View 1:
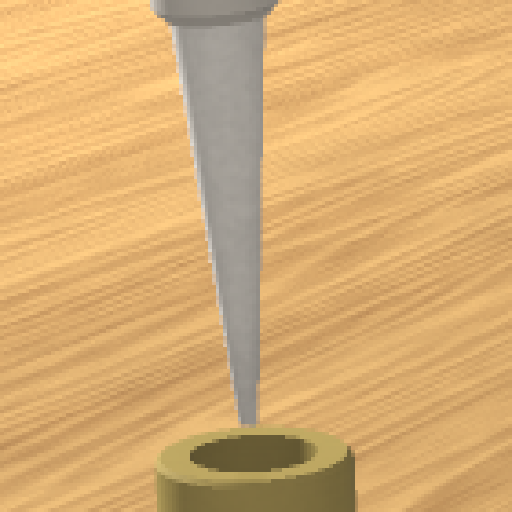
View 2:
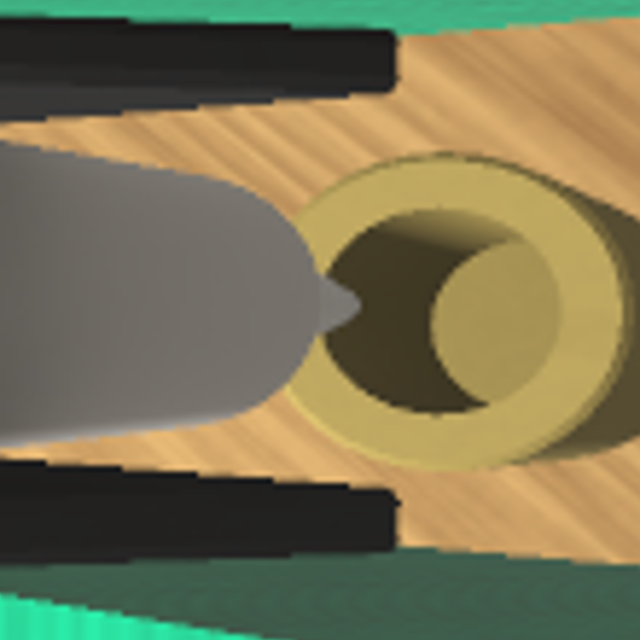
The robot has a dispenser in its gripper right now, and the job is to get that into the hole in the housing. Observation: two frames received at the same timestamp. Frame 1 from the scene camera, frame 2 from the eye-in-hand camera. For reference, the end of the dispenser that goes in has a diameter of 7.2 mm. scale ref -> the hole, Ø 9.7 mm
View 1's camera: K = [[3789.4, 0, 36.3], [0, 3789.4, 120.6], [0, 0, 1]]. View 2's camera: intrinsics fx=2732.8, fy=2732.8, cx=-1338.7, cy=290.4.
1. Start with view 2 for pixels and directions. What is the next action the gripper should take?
Shift the dispenser 3.6 mm right. Then push it straight in.

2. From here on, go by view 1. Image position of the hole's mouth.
[253, 453]

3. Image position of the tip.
[248, 423]

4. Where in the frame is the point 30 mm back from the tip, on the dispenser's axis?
[218, 38]

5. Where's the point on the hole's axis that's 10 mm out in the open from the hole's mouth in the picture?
[246, 325]

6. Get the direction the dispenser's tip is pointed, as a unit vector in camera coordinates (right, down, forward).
[0.09, 0.98, 0.20]

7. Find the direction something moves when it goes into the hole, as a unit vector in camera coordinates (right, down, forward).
[0.06, 0.98, 0.20]

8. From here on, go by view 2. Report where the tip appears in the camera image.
[341, 305]

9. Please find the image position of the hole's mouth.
[436, 311]

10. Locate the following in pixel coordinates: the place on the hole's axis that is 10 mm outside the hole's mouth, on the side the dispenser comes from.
[397, 305]

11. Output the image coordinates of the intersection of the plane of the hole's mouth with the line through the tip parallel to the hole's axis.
[347, 306]

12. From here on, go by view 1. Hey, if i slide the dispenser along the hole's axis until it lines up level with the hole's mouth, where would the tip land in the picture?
[249, 439]

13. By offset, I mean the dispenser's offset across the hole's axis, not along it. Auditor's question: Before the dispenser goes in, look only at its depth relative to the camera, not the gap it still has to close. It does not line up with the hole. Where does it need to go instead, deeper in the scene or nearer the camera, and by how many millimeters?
Nearer the camera, 3.6 mm

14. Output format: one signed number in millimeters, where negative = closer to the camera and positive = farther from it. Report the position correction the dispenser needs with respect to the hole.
-3.6
